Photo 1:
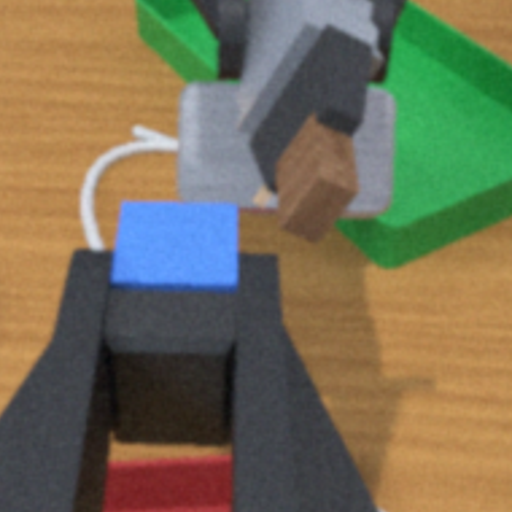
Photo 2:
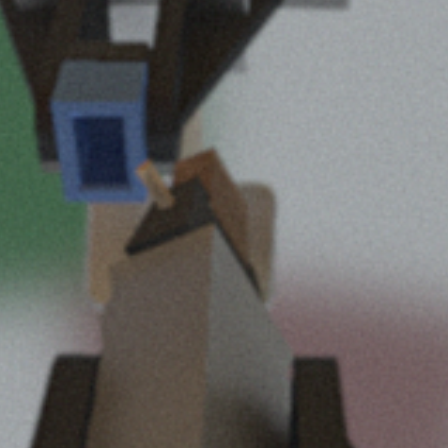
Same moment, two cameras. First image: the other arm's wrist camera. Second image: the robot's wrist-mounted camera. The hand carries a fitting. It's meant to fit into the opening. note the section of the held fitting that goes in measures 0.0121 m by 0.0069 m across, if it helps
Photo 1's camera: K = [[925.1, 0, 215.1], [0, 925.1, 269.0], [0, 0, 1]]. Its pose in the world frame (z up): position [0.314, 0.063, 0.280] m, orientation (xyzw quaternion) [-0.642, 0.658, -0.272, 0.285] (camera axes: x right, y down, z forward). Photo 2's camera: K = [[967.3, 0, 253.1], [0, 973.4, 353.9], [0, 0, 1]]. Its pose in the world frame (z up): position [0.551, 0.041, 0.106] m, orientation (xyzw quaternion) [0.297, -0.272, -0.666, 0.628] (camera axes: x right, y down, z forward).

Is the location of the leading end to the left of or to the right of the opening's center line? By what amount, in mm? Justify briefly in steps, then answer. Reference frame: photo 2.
Leading end at [212, 183], opening at [100, 154]
Gap along the axis ≈ 16.2 mm
Pushed straight in, it lands at [215, 130]
Its miss has a component of 110.1 px right
Scale that way ≈ 5.87 px/mm
Offset = 110.1 / 5.87 = 18.8 mm
Answer: right, 18.8 mm
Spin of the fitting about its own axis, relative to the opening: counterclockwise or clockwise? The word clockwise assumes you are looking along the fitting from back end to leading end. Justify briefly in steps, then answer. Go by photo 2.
Across its leading end, its midline runs from [193, 190] to [230, 175]
Matched to the opening, that would run from [191, 183] to [232, 183]
So it's rolled about 26° counterclockwise
Answer: counterclockwise
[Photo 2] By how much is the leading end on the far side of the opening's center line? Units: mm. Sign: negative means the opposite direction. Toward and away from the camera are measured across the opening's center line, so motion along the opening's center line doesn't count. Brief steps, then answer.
Leading end at [212, 183], opening at [100, 154]
Gap along the axis ≈ 16.2 mm
Pushed straight in, it lands at [215, 130]
Its miss has a component of 41.9 px to the near side
Scale that way ≈ 5.12 px/mm
Offset = 41.9 / 5.12 = 8.2 mm
Answer: -8.2
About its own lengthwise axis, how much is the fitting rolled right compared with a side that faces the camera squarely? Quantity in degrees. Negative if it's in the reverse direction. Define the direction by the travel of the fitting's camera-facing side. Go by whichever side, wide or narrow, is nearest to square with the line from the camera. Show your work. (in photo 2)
Across its leading end, its midline runs from [193, 190] to [230, 175]
Square to the camera, that would run from [191, 181] to [232, 184]
So it's rolled about 30° left
Answer: -30
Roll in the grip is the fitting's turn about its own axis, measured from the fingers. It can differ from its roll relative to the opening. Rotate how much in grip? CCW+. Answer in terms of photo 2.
-26°
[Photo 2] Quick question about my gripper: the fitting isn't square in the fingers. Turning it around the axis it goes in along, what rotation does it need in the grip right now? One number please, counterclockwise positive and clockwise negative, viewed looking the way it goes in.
-26°
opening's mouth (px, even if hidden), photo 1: [180, 259]
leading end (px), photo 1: [318, 212]
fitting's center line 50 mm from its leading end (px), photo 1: [302, 40]
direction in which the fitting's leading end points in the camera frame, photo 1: [-0.02, 0.69, -0.72]
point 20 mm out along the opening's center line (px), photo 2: [86, 221]
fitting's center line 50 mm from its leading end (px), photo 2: [198, 413]
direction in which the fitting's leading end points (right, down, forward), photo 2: [0.00, -0.68, 0.73]
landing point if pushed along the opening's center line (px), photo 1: [325, 288]
